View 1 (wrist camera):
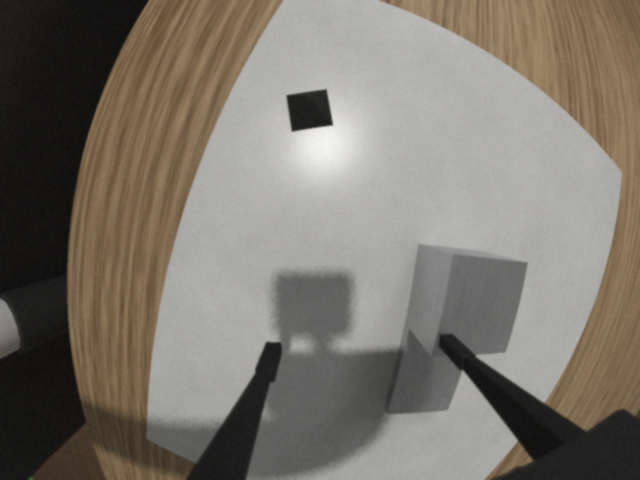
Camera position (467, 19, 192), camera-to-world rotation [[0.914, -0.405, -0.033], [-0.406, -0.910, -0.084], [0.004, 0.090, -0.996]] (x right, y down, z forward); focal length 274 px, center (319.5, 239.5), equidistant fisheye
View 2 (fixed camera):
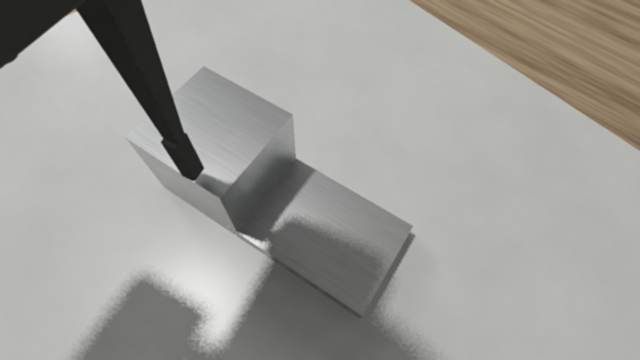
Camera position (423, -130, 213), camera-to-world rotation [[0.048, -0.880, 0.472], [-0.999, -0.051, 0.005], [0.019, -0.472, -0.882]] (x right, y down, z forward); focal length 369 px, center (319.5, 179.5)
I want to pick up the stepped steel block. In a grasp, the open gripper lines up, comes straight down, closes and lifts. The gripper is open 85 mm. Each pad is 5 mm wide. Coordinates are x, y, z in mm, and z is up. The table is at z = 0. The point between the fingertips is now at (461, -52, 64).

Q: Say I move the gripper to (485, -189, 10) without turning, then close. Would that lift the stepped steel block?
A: No

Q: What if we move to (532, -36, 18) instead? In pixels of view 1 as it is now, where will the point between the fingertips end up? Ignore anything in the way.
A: (438, 251)

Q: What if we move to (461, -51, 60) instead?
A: (361, 341)
